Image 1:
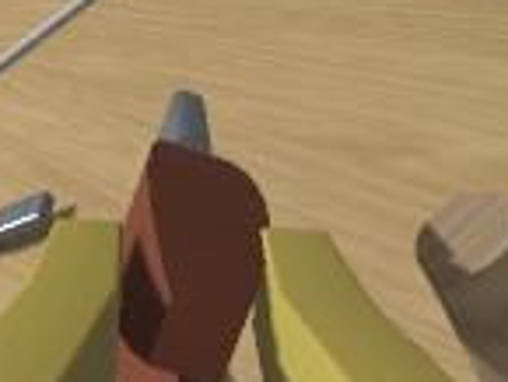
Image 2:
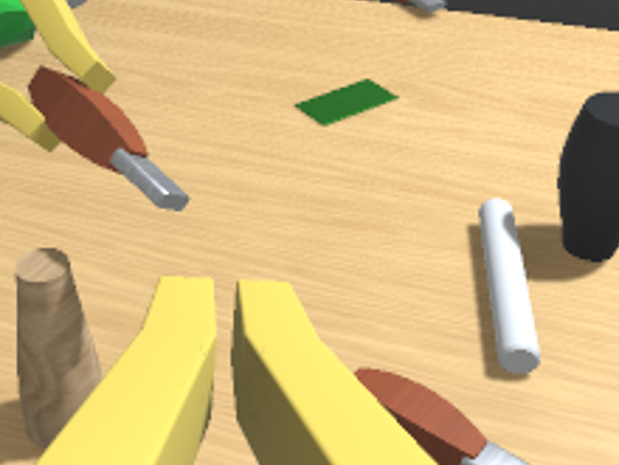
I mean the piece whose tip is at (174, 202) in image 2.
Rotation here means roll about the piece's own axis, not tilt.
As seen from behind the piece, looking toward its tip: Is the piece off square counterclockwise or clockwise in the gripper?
Clockwise
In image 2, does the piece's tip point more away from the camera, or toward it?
Toward
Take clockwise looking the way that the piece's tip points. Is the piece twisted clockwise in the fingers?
Yes
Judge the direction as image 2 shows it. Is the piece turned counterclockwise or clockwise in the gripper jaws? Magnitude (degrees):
15° counterclockwise
